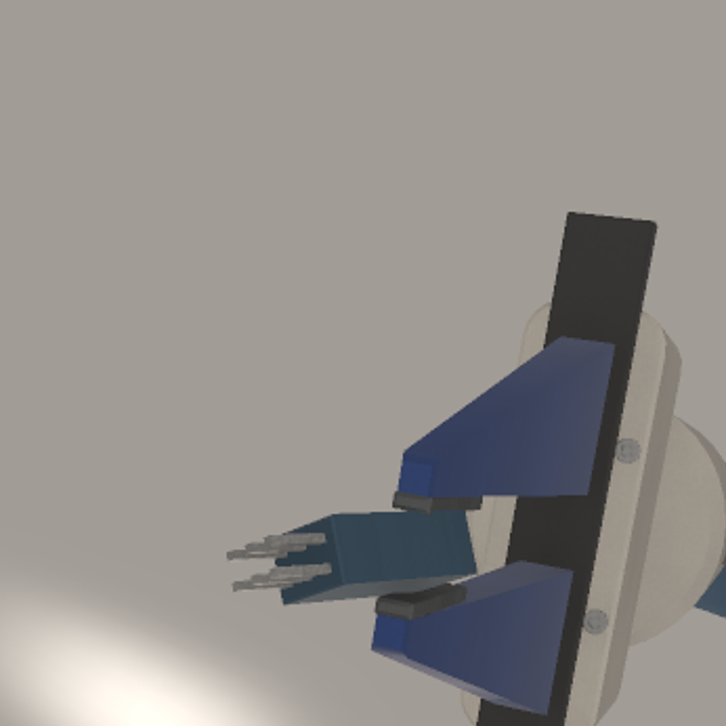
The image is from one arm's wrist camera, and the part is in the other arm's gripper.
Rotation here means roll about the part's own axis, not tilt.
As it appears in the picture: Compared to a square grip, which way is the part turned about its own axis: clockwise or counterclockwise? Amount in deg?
24 degrees counterclockwise
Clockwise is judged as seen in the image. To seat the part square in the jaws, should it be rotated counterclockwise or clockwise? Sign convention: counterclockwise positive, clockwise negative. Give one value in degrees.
-24
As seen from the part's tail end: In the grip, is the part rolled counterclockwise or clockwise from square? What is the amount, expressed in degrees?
24 degrees clockwise
